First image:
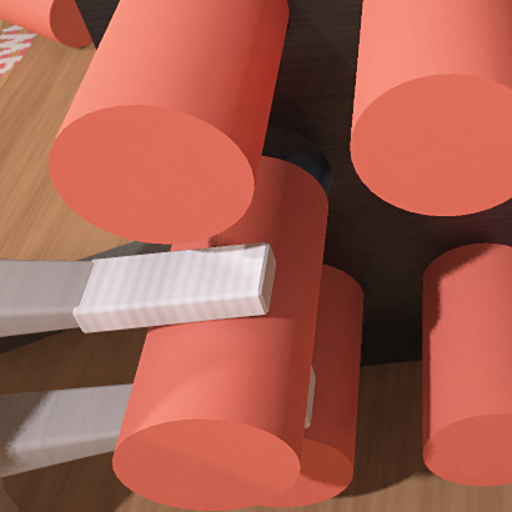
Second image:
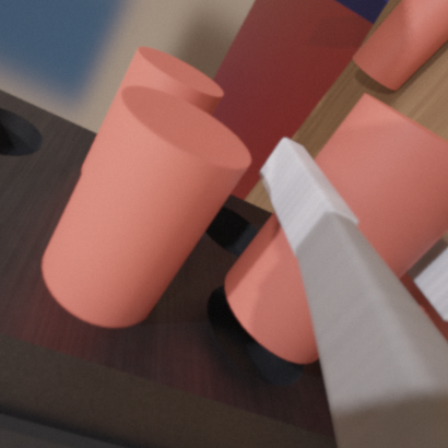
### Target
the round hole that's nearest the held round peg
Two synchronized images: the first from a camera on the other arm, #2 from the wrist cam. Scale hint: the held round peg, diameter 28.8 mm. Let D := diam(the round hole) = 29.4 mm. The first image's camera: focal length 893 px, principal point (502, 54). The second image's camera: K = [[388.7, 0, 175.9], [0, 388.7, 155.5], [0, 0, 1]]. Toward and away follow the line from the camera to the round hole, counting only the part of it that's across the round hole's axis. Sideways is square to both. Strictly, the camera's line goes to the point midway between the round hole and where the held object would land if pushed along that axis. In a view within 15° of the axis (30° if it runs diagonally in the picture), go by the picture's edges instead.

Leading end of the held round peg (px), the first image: (258, 205)
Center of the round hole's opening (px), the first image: (263, 176)
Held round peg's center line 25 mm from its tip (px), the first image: (238, 306)
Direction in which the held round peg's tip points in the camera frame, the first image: [-0.07, -0.62, 0.78]
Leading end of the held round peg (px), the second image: (273, 309)
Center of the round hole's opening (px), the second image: (255, 329)
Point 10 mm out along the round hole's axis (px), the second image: (276, 305)
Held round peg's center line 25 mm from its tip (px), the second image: (334, 239)
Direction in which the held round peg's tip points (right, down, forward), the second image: [-0.47, 0.80, 0.38]
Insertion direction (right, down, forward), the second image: [-0.46, 0.80, 0.38]
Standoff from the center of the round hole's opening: 8 mm
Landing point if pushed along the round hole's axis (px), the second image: (255, 329)
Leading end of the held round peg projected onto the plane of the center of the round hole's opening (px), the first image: (263, 176)
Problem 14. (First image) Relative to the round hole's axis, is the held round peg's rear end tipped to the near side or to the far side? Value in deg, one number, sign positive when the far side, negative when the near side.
0
